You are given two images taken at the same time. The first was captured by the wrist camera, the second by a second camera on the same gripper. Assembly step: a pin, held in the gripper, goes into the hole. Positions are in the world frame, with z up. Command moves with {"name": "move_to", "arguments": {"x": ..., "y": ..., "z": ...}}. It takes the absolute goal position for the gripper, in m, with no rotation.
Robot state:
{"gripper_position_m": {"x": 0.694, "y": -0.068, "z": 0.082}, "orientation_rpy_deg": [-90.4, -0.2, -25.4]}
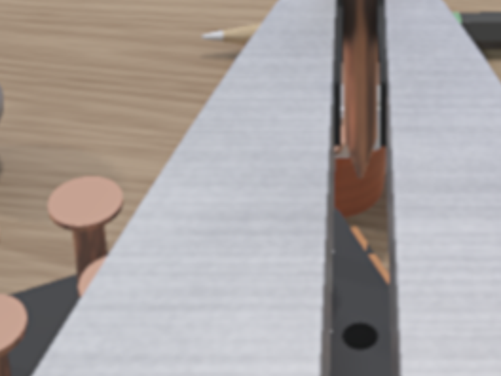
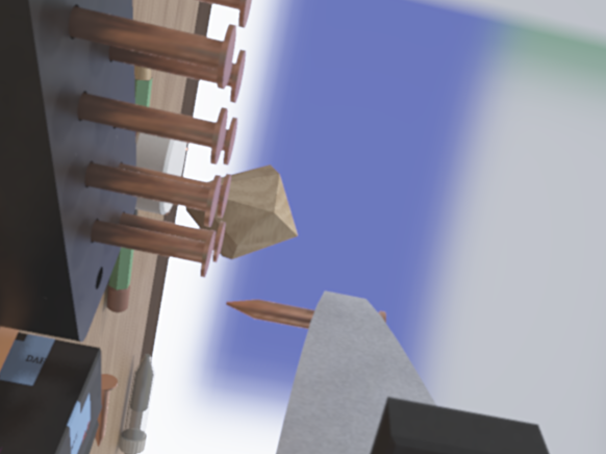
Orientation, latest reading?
[-90.4, -0.2, -25.4]

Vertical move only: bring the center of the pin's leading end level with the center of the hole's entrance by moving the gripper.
{"name": "move_to", "arguments": {"x": 0.694, "y": -0.068, "z": 0.053}}
